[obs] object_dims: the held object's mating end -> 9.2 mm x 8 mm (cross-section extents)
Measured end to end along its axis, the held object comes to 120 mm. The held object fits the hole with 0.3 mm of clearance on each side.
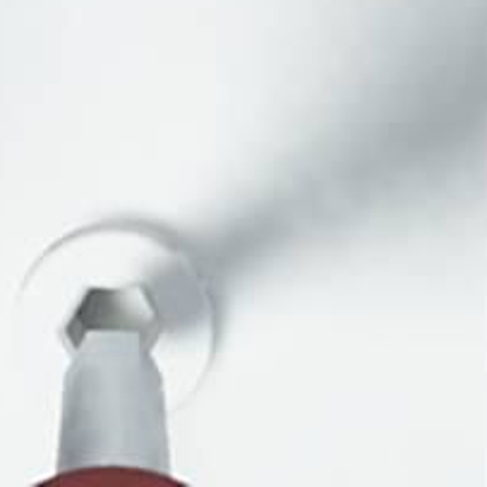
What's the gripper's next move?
It's lined up and straight, so guide it straight in.

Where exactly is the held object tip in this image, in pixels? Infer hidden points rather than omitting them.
x=113, y=372

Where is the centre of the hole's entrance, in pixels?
x=113, y=333

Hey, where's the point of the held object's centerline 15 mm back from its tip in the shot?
x=113, y=435

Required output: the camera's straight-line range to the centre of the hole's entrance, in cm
17.9 cm

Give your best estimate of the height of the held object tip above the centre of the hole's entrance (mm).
11

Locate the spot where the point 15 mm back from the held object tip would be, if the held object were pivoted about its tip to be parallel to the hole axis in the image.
x=112, y=434

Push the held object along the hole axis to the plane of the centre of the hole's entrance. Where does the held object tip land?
x=113, y=335
